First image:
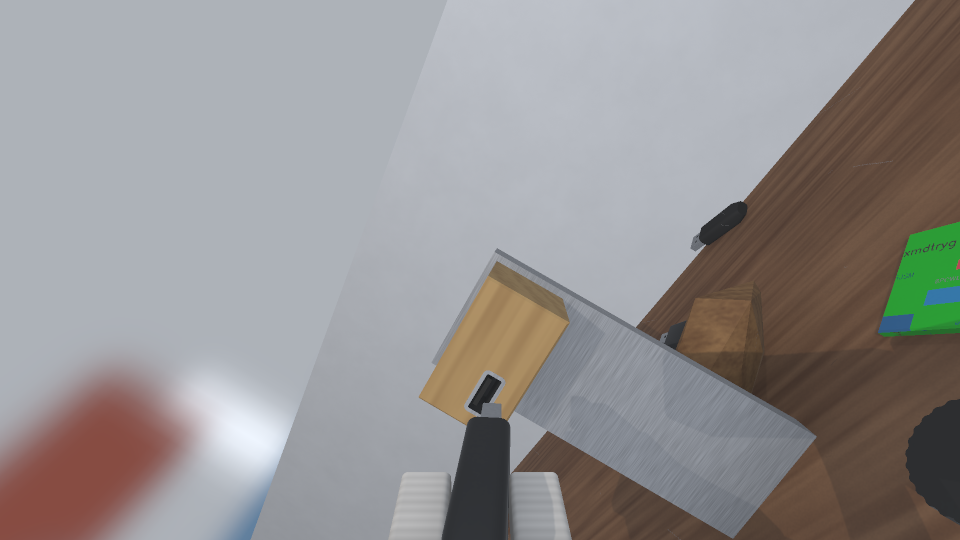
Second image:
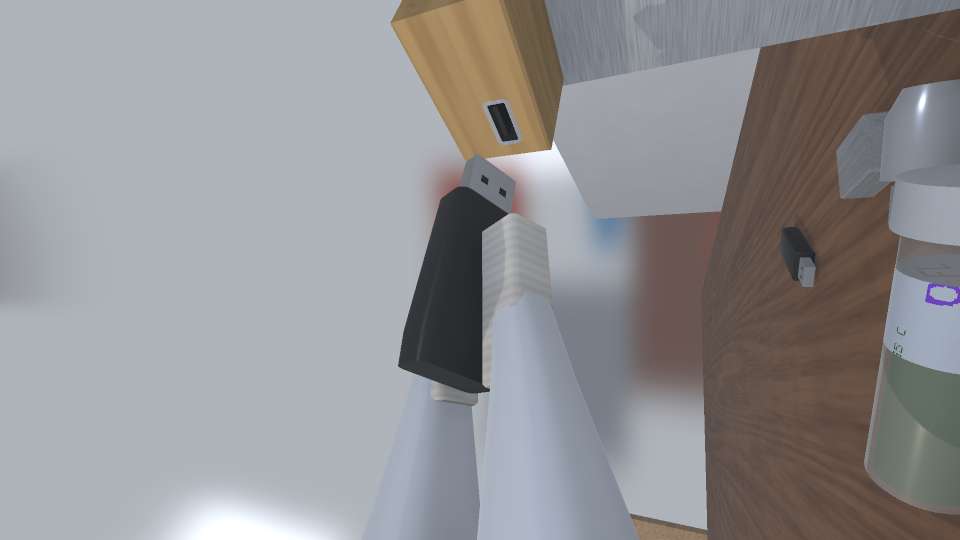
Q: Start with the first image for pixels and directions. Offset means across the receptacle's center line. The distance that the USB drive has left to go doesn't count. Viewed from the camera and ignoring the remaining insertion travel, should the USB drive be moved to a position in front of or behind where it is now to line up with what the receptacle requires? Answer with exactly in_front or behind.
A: behind
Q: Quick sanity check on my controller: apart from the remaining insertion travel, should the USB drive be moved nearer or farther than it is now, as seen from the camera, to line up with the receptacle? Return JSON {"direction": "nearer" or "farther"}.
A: {"direction": "farther"}
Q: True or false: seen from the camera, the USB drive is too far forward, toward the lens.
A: True
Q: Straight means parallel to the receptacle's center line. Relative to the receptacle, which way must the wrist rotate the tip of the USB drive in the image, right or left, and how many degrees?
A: Right, 2 degrees
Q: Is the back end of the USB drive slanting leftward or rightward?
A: It slants rightward.
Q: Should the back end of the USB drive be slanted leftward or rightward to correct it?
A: It should be slanted leftward.
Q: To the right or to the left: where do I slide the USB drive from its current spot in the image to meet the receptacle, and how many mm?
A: To the left, 4 mm
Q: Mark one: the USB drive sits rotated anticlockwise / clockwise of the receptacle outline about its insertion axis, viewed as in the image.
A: anticlockwise
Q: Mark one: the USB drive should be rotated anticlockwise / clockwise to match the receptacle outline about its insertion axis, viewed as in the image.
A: clockwise
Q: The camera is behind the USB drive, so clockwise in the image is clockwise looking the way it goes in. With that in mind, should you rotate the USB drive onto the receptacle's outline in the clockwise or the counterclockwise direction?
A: Rotate it in the clockwise direction.
